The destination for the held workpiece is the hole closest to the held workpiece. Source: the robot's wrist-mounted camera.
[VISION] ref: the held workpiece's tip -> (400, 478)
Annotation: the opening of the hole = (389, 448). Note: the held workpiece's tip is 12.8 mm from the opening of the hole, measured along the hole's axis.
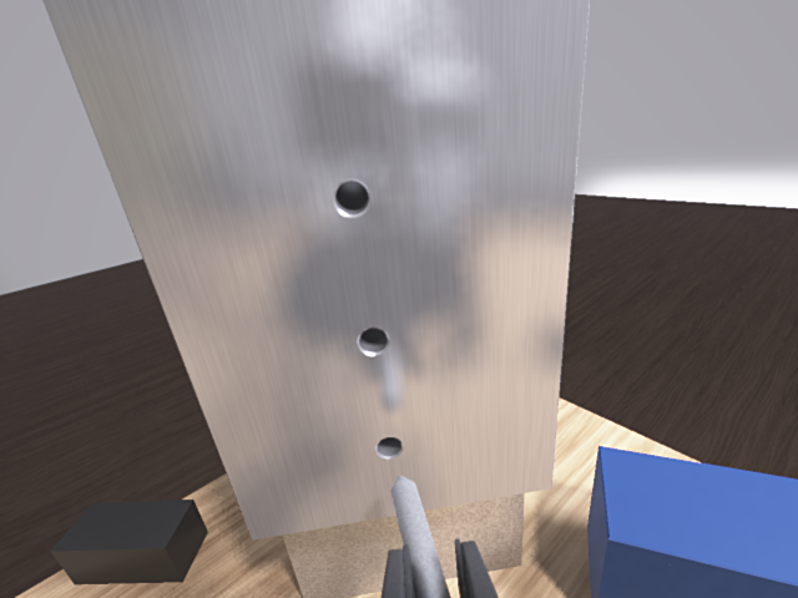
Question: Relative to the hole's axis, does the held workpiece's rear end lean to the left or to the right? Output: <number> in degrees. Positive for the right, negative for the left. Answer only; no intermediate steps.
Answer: 6

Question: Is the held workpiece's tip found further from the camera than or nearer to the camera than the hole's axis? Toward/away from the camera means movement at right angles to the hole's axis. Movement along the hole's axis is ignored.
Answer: nearer

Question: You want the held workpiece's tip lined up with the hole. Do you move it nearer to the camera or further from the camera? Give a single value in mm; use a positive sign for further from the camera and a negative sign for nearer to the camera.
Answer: 2.4

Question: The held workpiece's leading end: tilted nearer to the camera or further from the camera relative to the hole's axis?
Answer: further

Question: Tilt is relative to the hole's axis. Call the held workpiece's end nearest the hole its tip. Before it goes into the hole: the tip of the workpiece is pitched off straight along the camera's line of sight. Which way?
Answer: Away from the lens

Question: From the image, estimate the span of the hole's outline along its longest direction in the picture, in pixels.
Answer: 25 px

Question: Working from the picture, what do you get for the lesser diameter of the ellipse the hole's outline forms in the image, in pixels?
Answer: 19 px

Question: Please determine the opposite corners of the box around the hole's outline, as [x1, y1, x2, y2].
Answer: [377, 438, 401, 457]

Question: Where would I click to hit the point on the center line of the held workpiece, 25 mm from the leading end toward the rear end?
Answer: (427, 576)

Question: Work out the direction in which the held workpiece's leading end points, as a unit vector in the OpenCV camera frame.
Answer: [-0.20, -0.33, 0.92]

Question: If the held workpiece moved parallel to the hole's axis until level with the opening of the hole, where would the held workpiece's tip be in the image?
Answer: (395, 440)
